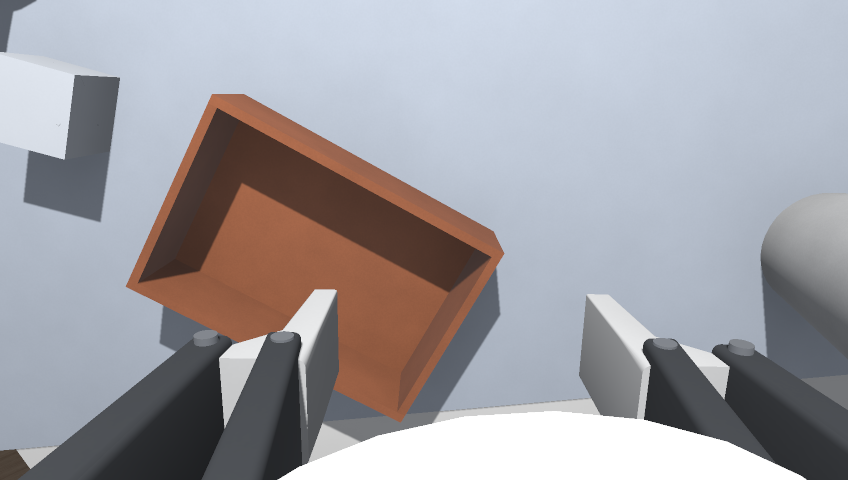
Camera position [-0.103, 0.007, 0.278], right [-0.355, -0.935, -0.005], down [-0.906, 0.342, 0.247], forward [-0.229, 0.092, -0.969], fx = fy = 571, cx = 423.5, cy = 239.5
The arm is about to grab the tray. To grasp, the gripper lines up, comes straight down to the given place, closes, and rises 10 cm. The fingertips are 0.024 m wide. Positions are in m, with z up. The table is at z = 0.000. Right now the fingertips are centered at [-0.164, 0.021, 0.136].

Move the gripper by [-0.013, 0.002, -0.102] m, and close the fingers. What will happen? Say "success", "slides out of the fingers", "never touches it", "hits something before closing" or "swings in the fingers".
success

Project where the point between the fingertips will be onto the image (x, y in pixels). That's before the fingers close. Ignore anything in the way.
[453, 267]

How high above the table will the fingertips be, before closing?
0.035 m

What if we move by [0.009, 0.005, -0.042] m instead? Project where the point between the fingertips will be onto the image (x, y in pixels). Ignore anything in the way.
[431, 264]

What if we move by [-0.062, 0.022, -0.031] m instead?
[456, 474]

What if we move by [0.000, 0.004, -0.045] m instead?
[440, 284]

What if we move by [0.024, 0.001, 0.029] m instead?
[424, 289]

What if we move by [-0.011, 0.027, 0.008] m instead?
[380, 417]

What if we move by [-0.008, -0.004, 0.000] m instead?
[486, 355]

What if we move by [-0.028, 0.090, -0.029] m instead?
[236, 456]

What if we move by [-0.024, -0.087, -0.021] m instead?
[760, 280]
